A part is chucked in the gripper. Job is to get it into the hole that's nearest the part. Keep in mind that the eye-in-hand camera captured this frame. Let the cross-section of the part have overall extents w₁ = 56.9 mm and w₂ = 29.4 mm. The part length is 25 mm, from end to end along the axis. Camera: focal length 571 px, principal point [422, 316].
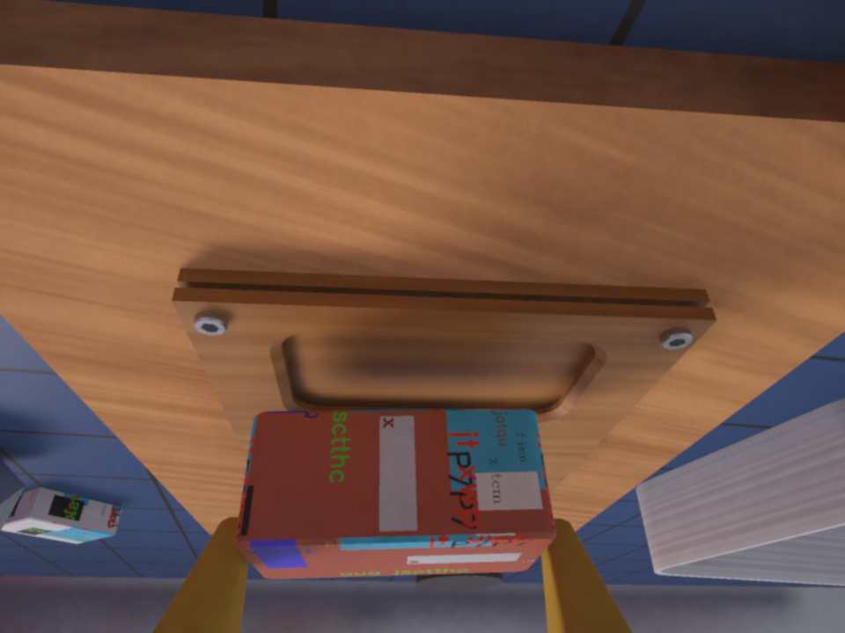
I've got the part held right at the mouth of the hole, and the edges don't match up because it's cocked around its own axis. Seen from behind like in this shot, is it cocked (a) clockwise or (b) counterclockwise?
b
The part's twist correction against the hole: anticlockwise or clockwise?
The twist correction is clockwise.
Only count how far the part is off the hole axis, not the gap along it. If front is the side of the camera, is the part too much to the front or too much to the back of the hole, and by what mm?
Too much to the back, 5.7 mm.
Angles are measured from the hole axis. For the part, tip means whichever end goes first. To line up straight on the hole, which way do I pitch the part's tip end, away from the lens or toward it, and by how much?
Toward the lens, 2°
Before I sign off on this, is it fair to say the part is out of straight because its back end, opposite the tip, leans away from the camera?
No
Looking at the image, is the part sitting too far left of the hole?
Yes
